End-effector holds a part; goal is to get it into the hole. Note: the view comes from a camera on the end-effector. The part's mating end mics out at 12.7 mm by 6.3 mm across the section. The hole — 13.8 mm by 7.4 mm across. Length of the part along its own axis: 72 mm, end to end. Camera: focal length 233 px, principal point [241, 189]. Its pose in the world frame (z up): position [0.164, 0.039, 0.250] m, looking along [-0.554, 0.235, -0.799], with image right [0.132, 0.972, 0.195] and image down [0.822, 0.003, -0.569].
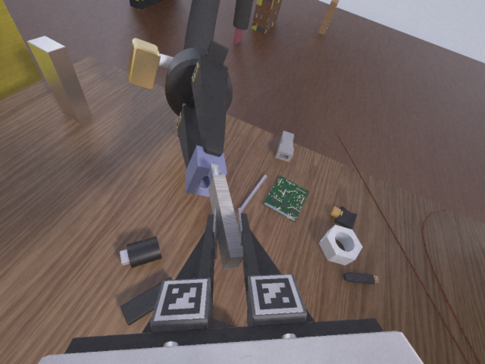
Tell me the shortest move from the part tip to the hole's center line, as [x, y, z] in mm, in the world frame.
[2.6, -3.6, -18.5]

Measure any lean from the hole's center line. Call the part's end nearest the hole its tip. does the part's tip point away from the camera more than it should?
no

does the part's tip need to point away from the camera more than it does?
yes

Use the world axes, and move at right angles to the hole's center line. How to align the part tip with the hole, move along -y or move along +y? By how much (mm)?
-y, 3.6 mm

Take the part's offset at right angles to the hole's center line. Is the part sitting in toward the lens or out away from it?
in

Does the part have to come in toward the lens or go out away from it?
out

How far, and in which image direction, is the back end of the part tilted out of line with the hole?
4° to the right

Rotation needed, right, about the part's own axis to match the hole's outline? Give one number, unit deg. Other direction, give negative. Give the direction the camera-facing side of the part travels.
11

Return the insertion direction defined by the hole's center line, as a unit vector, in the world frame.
[-0.99, 0.00, -0.14]

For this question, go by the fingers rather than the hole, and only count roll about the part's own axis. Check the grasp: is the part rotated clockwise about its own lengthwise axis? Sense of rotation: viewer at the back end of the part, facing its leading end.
Yes

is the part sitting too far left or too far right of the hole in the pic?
too far right

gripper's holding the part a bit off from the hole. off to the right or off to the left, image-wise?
to the right

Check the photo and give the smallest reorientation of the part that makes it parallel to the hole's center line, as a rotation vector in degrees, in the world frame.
[1, -4, -5]

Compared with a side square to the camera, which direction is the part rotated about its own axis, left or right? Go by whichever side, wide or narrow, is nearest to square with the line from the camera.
Right
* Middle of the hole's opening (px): [205, 183]
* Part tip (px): [212, 165]
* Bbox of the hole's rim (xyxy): [199, 176, 212, 189]
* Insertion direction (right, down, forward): [-0.16, -0.74, 0.66]
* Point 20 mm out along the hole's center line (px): [207, 203]
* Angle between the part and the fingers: 28°
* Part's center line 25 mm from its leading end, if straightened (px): [215, 192]
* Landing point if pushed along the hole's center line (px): [212, 164]
